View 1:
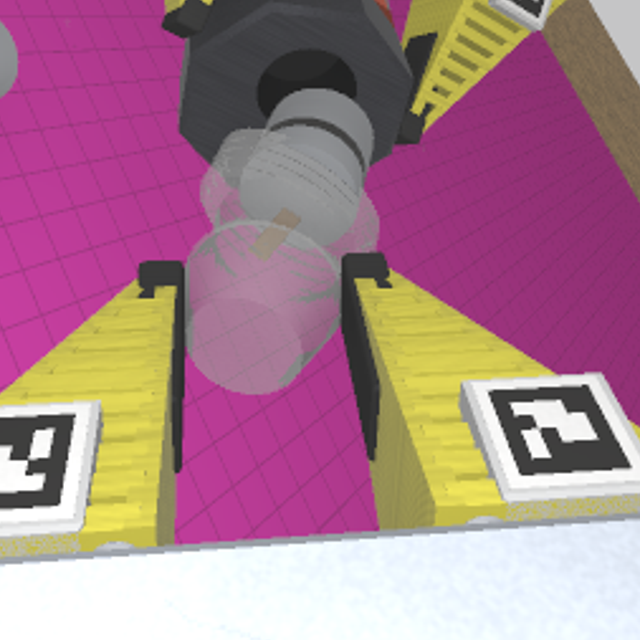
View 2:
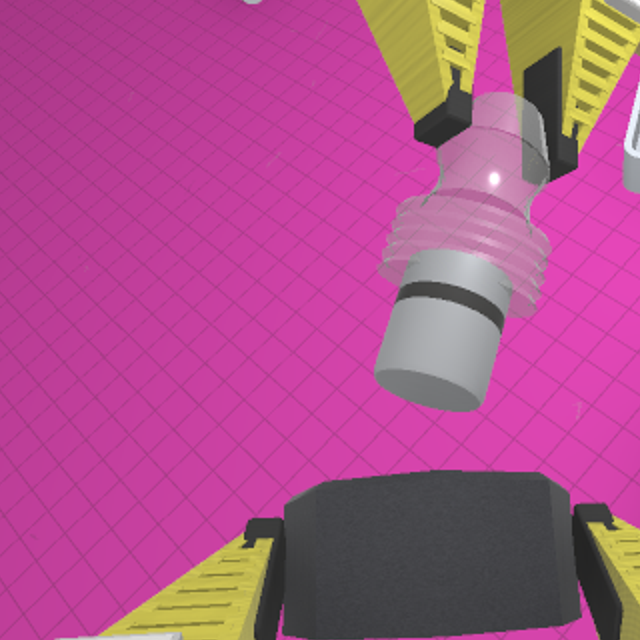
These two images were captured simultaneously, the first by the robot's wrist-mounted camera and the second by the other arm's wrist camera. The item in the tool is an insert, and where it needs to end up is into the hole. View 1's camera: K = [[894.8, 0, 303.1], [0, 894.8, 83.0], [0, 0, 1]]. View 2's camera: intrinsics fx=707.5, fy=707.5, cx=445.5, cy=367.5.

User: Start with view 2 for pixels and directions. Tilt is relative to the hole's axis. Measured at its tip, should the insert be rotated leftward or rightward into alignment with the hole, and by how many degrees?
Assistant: Rightward, 18°

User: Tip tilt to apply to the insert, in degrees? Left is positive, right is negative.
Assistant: -18°

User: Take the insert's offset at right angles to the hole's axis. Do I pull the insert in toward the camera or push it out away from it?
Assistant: Push it out away from the camera, 1.8 mm.

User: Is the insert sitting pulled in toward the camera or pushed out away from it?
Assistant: Pulled in toward the camera, 1.8 mm.

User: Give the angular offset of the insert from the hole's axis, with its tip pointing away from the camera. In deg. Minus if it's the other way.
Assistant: -3

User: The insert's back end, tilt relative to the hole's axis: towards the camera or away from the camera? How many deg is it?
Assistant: away, 3°
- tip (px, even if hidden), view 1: (321, 134)
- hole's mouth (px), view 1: (306, 92)
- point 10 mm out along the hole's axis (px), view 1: (311, 115)
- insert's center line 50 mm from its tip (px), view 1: (274, 263)
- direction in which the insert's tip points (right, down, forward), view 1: [0.18, -0.40, 0.90]
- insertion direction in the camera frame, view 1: [-0.09, -0.54, 0.84]
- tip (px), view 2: (427, 391)
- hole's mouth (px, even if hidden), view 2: (432, 486)
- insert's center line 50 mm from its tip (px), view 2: (483, 195)
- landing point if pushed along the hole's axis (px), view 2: (431, 485)
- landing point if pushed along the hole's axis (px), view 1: (312, 87)

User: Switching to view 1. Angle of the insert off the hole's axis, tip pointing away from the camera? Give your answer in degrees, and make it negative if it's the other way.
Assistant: 11

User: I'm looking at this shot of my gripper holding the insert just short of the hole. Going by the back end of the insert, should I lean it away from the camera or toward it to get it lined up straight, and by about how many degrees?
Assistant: Away from the camera, 11°
